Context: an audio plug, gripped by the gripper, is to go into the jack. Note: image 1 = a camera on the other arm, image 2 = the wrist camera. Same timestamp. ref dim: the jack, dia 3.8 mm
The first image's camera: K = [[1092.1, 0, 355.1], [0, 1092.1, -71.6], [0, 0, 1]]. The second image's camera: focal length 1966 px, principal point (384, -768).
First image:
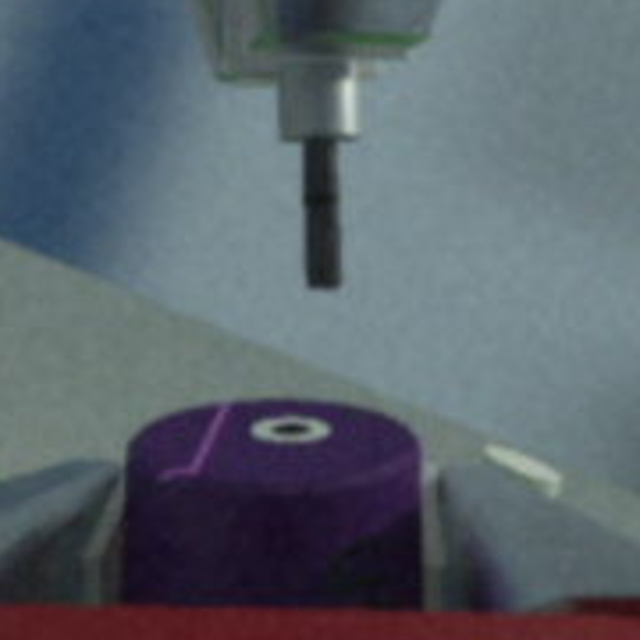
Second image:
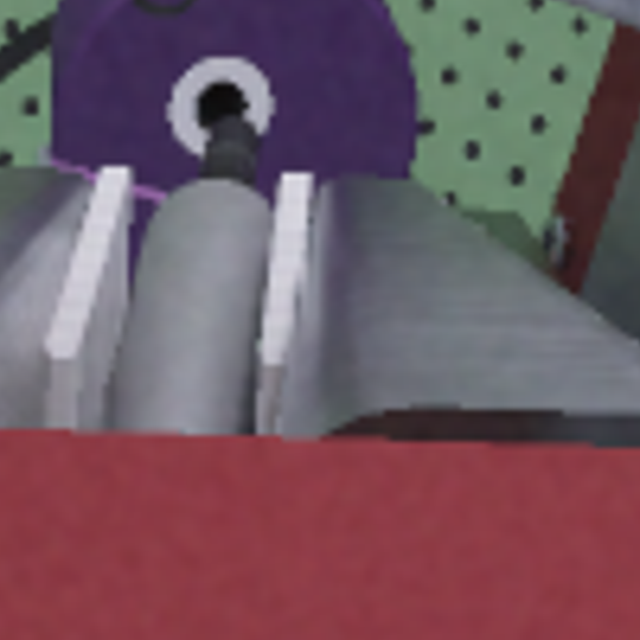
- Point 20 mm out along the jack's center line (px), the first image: (294, 203)
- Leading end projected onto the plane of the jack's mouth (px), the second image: (219, 64)
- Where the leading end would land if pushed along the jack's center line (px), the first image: (322, 426)
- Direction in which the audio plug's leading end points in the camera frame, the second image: [0.00, 0.02, 1.00]
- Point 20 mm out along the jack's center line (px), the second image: (247, 250)
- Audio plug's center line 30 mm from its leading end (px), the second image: (184, 414)
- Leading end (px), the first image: (324, 290)
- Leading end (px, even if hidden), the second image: (234, 140)
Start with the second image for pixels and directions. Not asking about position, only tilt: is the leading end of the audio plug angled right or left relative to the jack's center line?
Right
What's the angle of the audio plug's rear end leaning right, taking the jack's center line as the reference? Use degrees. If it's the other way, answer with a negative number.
-9
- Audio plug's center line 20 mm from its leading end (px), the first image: (317, 77)
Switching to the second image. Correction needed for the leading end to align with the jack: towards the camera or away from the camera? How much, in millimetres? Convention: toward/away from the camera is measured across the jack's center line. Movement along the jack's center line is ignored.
Away, 3 mm
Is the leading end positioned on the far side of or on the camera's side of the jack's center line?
Camera's side
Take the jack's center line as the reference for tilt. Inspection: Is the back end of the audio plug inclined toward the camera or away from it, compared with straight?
The back end is inclined 2° toward the camera.
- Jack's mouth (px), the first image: (290, 429)
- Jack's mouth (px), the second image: (220, 107)
